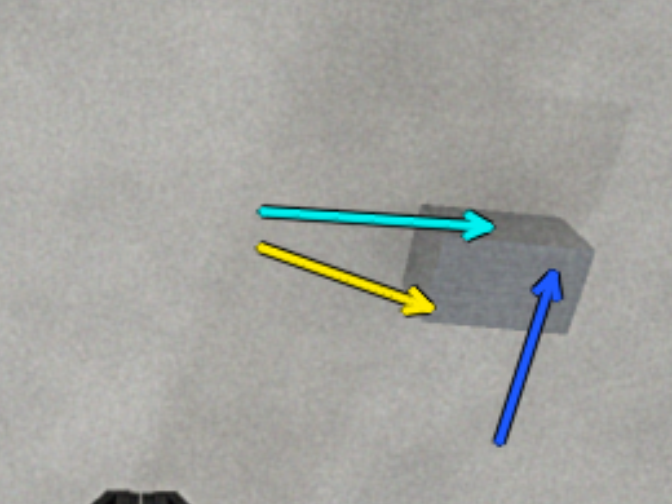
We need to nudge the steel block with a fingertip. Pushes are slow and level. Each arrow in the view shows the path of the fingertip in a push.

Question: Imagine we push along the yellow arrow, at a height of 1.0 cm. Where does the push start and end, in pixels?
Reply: From (261, 247) to (429, 307)

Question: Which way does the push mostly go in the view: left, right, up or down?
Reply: right

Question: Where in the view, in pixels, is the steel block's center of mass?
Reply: (492, 268)

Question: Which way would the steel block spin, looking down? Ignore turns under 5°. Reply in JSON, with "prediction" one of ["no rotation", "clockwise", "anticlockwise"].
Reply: {"prediction": "anticlockwise"}
